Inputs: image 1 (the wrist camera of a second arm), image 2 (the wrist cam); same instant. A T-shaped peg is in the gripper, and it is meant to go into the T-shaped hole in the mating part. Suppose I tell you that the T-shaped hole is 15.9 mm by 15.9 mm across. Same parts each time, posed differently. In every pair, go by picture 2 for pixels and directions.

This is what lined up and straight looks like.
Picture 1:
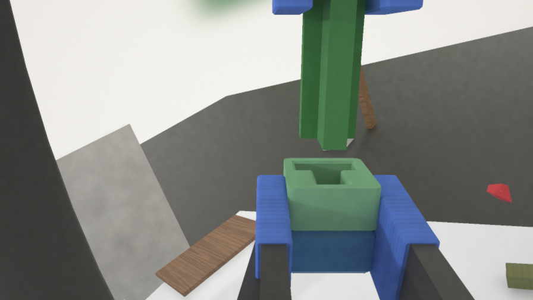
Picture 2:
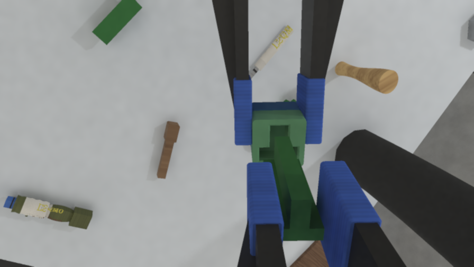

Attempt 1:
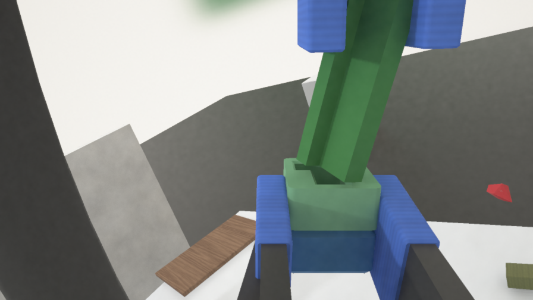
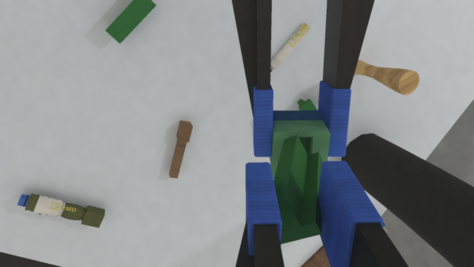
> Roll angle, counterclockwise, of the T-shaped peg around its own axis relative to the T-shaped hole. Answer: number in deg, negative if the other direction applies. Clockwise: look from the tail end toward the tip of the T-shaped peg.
28.4
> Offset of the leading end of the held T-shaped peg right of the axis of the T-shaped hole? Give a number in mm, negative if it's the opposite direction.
0
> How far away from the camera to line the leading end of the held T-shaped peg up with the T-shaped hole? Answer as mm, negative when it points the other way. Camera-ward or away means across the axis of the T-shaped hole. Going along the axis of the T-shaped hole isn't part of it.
3
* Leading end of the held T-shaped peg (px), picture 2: (298, 152)
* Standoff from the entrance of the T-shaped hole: 1 mm
